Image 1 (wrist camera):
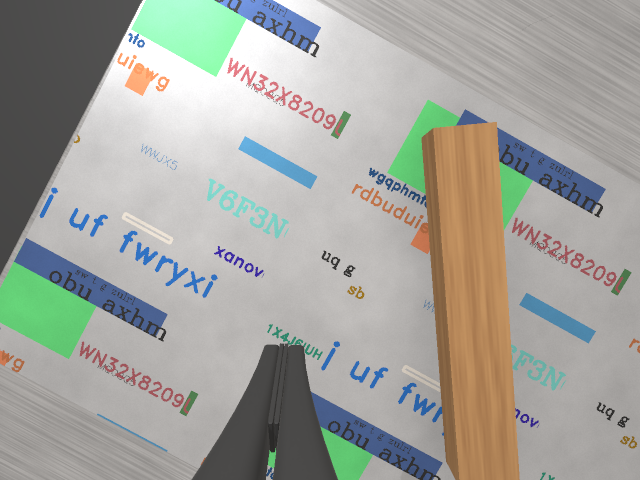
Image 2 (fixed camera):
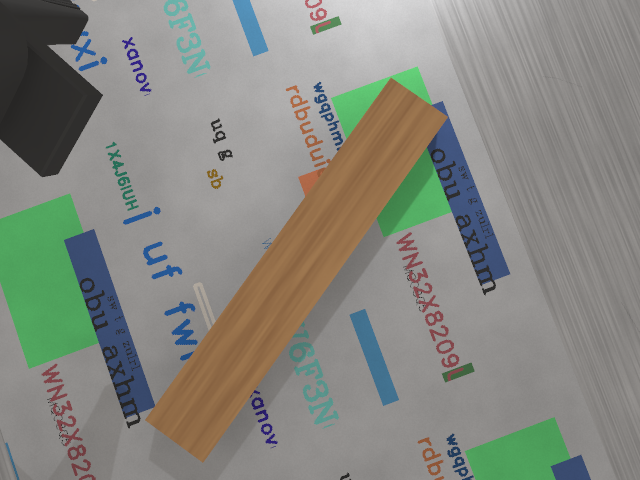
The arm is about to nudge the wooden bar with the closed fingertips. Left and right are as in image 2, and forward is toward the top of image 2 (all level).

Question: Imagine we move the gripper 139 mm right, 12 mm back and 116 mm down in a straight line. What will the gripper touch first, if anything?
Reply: The wooden bar
